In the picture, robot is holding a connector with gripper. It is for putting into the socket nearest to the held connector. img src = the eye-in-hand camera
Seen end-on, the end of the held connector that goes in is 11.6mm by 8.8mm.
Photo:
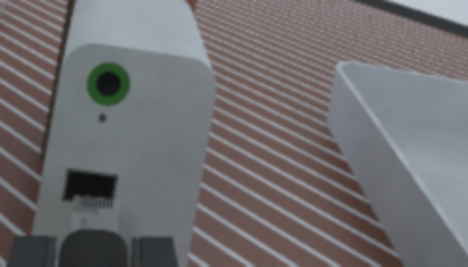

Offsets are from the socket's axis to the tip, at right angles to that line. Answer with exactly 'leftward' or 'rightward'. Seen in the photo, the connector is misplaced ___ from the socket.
rightward
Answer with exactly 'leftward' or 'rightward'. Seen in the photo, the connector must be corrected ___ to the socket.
leftward
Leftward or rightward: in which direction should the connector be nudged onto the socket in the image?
Leftward
